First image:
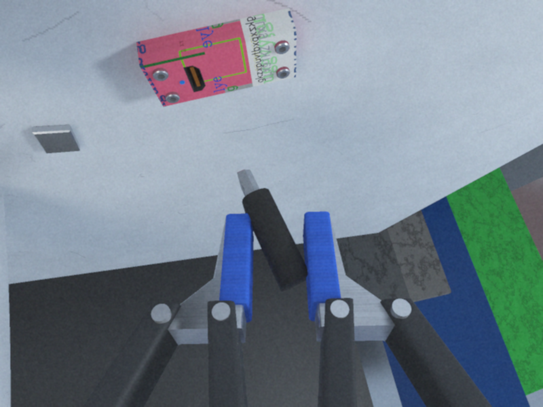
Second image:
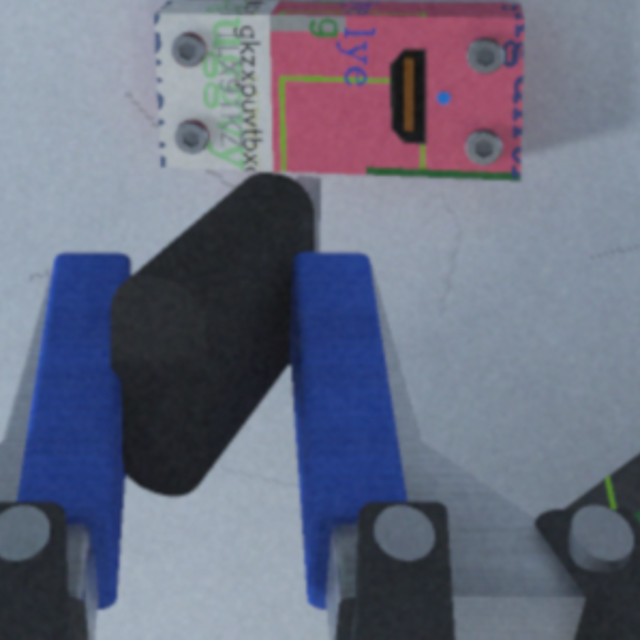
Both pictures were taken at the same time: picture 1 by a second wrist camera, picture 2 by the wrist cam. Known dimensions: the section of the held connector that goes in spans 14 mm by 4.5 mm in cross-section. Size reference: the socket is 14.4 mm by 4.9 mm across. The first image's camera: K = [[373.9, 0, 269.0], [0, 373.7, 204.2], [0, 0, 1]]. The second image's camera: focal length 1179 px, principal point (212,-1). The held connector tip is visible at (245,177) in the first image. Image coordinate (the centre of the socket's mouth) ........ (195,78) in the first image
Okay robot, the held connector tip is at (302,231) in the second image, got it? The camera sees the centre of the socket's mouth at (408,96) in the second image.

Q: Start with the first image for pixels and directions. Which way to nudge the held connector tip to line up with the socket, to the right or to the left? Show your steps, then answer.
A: Tip at (245,177), socket at (195,78)
Gap along the axis ≈ 45.5 mm
Pushed straight in, it lands at (221,67)
Its miss has a component of 27.3 px to the right
Scale that way ≈ 2.68 px/mm
Offset = 27.3 / 2.68 = 10.2 mm
=> left
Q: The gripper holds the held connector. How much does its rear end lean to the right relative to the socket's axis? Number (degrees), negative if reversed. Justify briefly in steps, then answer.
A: Tip at (245,177)
30 mm back along its center line: (283,259)
If it were straight, that would be at (264,265)
The difference has a component of 20.7 px to the right
At about 3.24 px/mm, that's 20.7 / 3.24 = 6.4 mm
Its rear end leans asin(6.4 / 30) = 12° that way, so its tip points to the left
=> 12
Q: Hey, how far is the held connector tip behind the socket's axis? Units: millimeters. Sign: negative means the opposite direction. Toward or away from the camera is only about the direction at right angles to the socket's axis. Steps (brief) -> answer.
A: The first image: tip at (245,177), socket at (195,78)
The second image: tip at (302,231), socket at (408,96)
Let g be the gap along the axis, d the offset away from the first image's camera, and s the offset to the right in the first image
s ≈ 10.2 mm
In the first image it looks 32.8 mm out along the axis: 0.78 g + 0.63 d - 0.03 s = 32.8
In the second image it looks 17.2 mm out along the axis: 0.29 g - 0.96 d + 0.04 s = 17.2
Solving: g = 45.5 mm, d = -3.8 mm
=> -3.8
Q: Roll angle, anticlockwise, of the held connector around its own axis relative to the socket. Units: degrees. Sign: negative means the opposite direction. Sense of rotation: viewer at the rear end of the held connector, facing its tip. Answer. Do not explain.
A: -2
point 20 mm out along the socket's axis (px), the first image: (204,124)
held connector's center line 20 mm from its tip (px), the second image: (236,302)
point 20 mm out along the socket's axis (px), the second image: (402,139)
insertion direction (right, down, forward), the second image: [0.20, -0.21, 0.96]
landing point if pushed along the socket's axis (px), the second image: (339,113)
